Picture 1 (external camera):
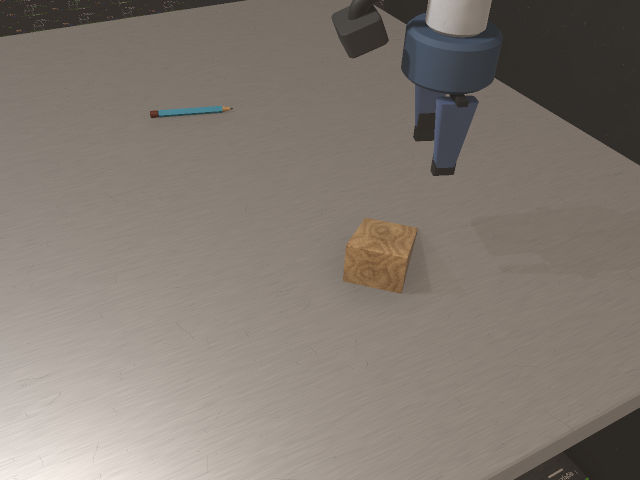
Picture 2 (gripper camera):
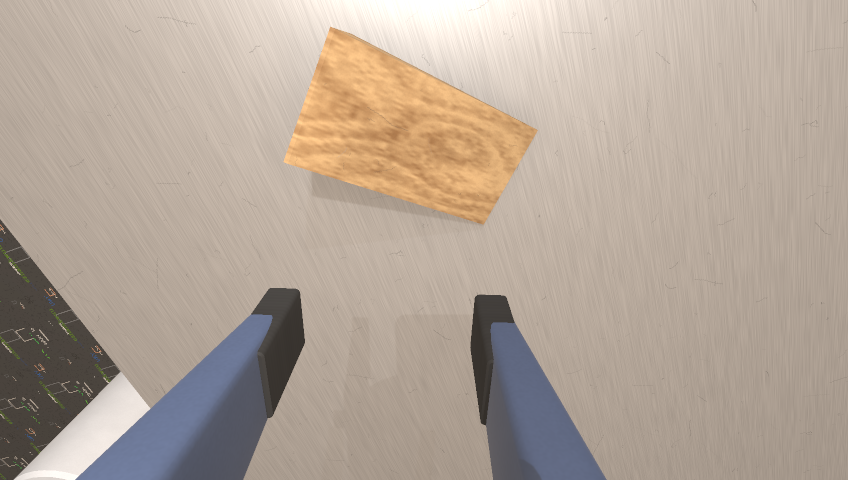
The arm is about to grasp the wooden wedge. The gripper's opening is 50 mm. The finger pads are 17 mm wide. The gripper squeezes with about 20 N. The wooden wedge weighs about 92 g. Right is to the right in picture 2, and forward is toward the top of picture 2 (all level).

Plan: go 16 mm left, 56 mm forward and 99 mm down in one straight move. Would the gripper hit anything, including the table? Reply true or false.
true
